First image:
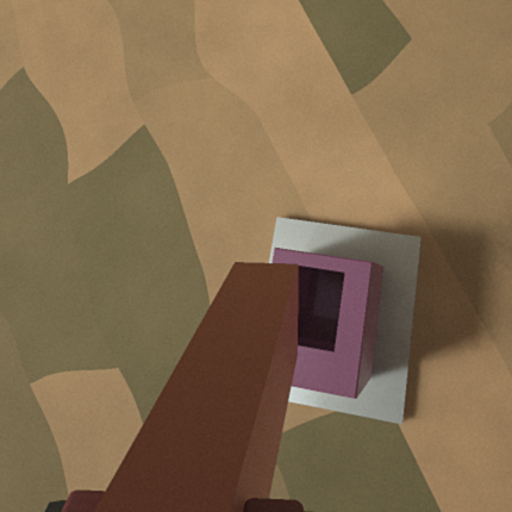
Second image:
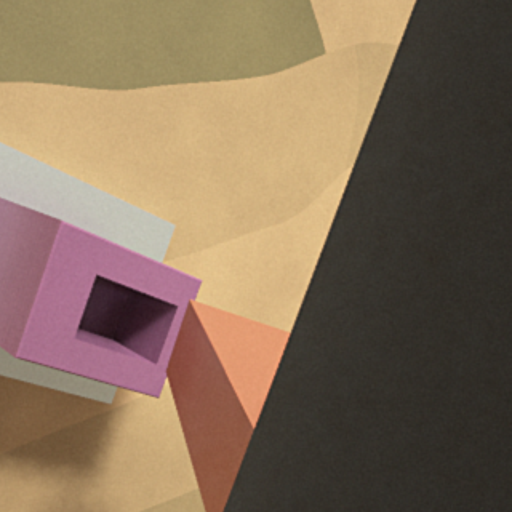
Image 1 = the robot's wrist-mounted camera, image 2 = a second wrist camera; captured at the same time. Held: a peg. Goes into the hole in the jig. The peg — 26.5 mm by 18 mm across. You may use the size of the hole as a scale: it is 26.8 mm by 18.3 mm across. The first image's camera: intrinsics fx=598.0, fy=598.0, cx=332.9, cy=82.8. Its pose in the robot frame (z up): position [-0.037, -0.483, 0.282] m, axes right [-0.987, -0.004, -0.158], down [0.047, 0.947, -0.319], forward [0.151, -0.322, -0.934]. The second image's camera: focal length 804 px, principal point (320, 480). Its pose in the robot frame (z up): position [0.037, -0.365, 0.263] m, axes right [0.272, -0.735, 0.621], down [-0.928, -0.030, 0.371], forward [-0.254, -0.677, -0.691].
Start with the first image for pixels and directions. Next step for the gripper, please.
Swing the peg's rear end 6° left and 23° up in the image, pivoting on its tip. Turn it 5° clockwise, as seen from its rear end. Move the peg 4.5 mm right and 1.1 mm down in the image. Then guide it straight in.
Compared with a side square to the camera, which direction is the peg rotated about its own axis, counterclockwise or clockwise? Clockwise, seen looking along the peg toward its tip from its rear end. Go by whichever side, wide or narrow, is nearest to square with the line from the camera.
counterclockwise
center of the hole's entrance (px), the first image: (314, 307)
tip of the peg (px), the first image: (266, 308)
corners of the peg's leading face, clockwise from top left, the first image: (234, 261), (298, 263), (297, 355), (234, 352)
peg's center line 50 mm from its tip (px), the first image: (227, 420)
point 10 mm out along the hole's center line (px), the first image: (309, 308)
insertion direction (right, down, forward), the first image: [0.16, 0.32, 0.93]
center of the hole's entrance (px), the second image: (127, 321)
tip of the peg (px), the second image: (231, 352)
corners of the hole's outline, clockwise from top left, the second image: (96, 274), (178, 306), (156, 364), (73, 338)
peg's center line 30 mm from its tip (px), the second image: (254, 394)
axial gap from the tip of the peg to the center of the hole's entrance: 49.5 mm
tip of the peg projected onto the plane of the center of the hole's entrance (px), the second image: (134, 306)
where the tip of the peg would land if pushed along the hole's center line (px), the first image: (302, 304)
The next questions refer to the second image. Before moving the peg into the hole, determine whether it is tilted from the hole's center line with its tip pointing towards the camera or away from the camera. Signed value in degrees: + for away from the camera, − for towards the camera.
21
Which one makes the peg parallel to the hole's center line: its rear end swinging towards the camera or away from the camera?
away
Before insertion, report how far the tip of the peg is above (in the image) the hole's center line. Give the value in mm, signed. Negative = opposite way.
4.7
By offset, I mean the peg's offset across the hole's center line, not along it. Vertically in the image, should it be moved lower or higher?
Lower
